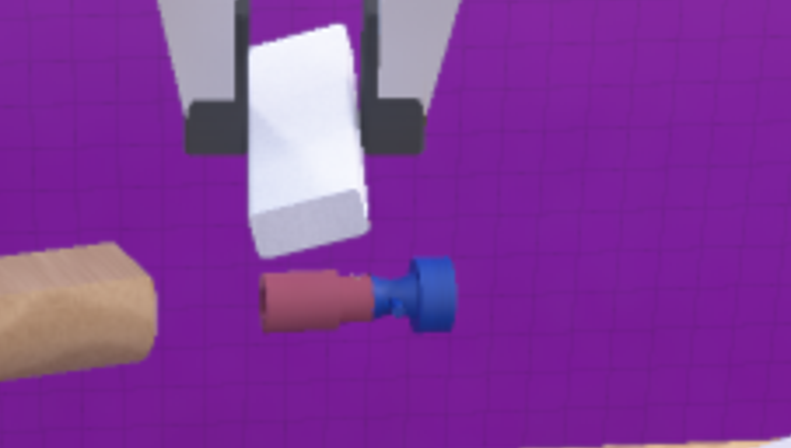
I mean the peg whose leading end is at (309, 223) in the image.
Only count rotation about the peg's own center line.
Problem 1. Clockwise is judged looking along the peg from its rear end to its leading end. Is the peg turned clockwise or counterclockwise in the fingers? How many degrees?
15.3° clockwise
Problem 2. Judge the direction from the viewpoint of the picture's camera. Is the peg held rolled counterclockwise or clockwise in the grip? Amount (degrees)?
15.3° counterclockwise
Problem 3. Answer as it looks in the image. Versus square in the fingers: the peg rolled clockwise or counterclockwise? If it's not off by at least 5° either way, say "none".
counterclockwise
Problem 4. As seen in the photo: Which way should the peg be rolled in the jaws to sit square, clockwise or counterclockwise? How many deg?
15.3° clockwise
